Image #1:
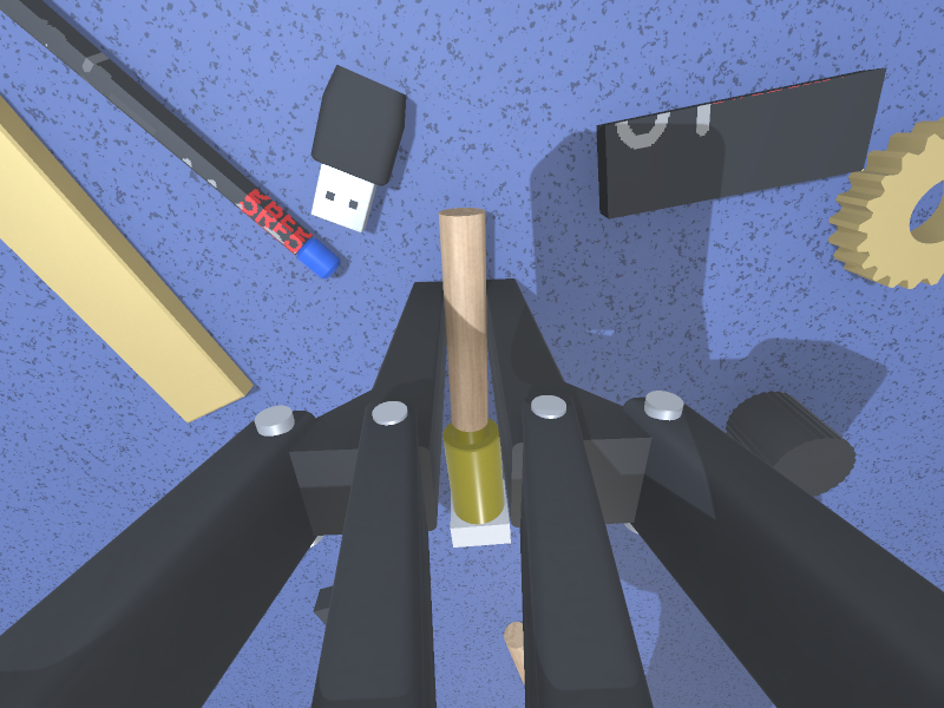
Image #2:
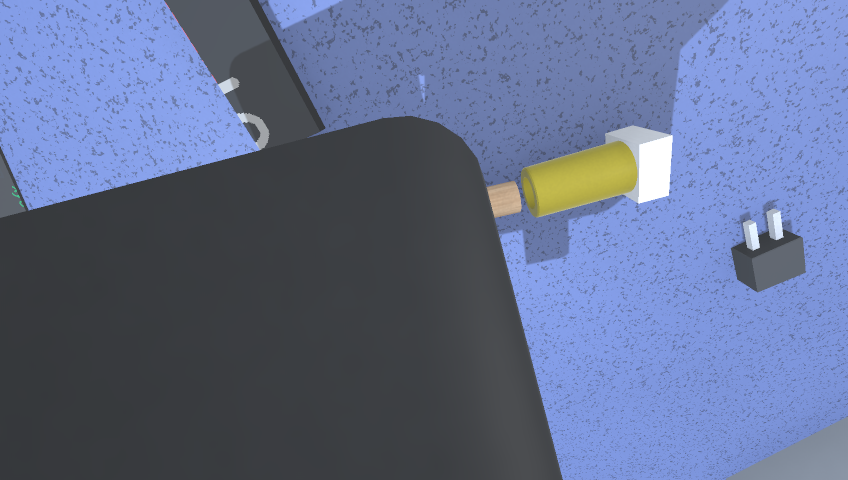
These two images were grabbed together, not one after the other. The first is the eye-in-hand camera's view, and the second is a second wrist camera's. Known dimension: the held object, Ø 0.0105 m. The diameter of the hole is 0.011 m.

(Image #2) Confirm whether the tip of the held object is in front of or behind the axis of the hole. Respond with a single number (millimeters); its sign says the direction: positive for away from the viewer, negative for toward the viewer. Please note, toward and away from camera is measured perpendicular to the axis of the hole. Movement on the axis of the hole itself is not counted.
0.1

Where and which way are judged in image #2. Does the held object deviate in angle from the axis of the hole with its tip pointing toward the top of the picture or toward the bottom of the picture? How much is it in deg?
Down, 3 degrees

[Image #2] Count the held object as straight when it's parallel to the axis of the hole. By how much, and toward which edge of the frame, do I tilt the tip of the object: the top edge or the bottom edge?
3° toward the top edge
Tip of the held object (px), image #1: (469,420)
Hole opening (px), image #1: (471,431)
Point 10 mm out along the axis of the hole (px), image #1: (468,403)
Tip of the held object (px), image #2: (516,196)
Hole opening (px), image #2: (528,193)
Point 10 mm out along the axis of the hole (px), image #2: (498,201)
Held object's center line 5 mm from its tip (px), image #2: (501,200)
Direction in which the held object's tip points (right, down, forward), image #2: [0.97, -0.22, -0.09]
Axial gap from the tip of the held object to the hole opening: 4.0 mm
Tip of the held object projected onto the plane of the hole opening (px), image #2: (528,193)
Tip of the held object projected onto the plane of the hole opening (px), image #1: (471,431)
